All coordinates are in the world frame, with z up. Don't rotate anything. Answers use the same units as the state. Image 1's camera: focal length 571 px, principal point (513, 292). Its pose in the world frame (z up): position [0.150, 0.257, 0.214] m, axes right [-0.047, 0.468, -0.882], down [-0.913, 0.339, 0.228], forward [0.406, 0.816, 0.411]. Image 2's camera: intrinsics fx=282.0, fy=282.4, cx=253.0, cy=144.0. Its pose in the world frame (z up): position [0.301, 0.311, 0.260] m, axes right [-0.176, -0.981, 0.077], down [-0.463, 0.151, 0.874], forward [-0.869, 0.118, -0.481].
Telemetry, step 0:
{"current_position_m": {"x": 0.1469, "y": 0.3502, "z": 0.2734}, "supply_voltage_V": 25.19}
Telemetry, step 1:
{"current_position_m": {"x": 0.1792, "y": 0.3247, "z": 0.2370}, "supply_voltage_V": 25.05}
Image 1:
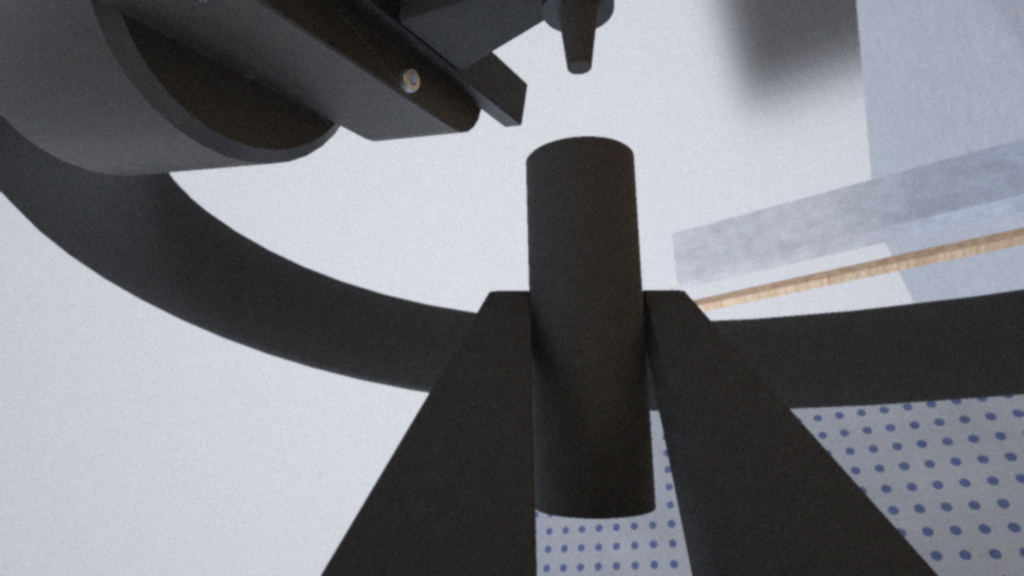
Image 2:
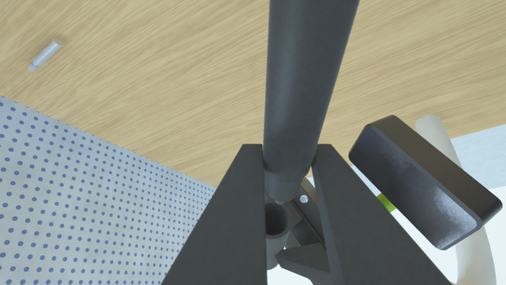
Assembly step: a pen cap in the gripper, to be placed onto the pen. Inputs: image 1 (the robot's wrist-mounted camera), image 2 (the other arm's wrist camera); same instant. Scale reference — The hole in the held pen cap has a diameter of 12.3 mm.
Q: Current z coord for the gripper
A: 0.2370 m
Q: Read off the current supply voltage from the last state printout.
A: 25.05 V
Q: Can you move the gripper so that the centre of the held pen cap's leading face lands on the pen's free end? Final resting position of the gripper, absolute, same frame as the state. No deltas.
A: {"x": 0.1906, "y": 0.3202, "z": 0.2340}
